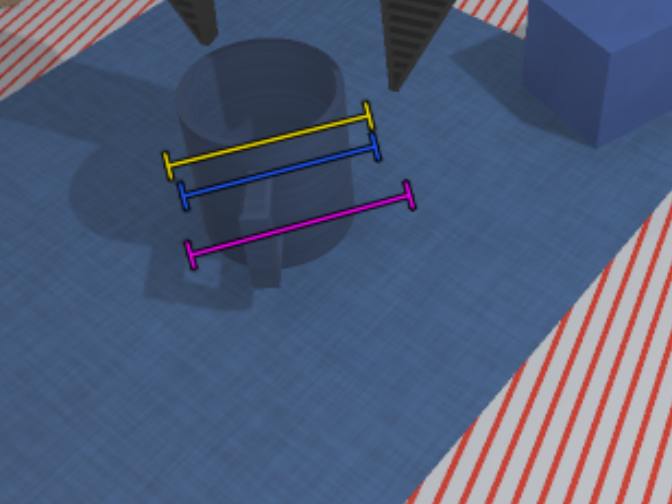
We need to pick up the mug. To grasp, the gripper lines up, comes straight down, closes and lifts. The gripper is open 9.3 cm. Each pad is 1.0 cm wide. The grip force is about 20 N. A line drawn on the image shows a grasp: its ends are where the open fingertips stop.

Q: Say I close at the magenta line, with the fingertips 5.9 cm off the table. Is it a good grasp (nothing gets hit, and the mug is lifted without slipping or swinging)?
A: No
